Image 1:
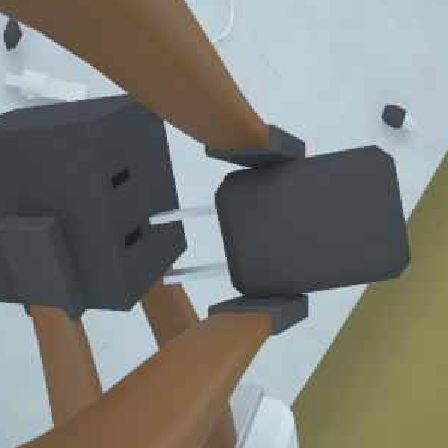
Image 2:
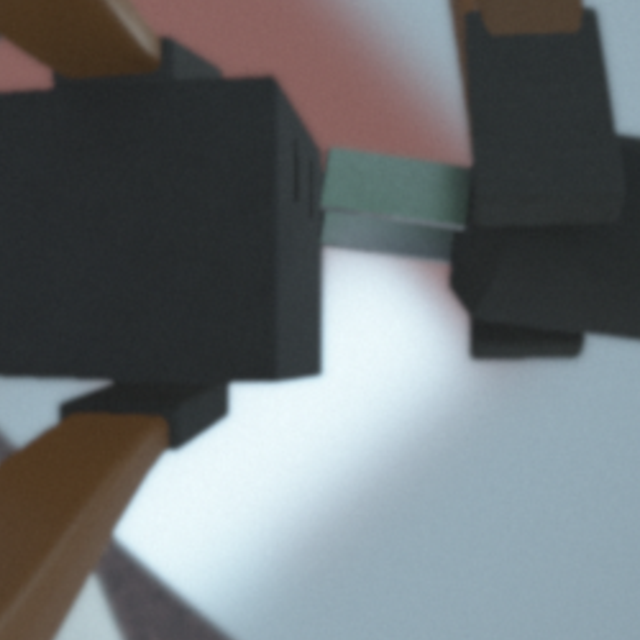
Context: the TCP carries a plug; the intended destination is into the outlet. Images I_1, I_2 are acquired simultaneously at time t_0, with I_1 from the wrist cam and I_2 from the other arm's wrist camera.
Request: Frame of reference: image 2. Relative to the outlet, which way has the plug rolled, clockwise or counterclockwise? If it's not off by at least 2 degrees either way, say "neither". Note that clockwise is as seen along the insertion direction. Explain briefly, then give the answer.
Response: Across its tip, its midline runs from (317, 226) to (326, 171)
Matched to the outlet, that would run from (317, 227) to (326, 169)
So it's rolled about 11° clockwise
So: clockwise

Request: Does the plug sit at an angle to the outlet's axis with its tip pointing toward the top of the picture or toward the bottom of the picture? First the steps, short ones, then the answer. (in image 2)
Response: Tip at (322, 198)
30 mm back along its center line: (597, 238)
If it were straight, that would be at (603, 189)
The difference has a component of 49.1 px toward the bottom of the picture
At about 9.53 px/mm, that's 49.1 / 9.53 = 5.2 mm
Its rear end leans asin(5.2 / 30) = 10° that way, so its tip points toward the top of the picture
So: up

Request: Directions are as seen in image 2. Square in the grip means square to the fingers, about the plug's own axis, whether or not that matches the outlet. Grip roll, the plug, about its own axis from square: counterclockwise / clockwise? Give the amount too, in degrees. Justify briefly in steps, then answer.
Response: Across its tip, its midline runs from (317, 226) to (326, 171)
Square in the fingers, that would run from (317, 224) to (326, 173)
So it's rolled about 11° counterclockwise
So: 11 degrees counterclockwise

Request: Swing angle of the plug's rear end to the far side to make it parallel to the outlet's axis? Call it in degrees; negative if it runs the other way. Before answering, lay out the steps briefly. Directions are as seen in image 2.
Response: If it were straight, the plug would be seen about 83° from end-on
It's seen about 87° from end-on
Its rear end leans 87 - 83 = 4° to the far side, so its tip points to the near side
So: -4

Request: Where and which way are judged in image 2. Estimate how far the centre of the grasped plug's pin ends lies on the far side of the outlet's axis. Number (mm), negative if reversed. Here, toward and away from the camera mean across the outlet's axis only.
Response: -11.2
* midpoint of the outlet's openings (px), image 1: (127, 207)
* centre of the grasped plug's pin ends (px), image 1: (160, 248)
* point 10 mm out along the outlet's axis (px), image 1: (171, 206)
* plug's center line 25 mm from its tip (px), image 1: (275, 229)
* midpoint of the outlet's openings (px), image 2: (303, 180)
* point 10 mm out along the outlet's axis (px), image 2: (388, 177)
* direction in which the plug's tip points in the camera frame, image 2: [-0.97, -0.14, 0.21]
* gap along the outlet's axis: 3.4 mm
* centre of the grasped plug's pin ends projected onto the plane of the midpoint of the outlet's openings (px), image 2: (290, 199)
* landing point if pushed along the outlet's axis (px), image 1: (146, 248)
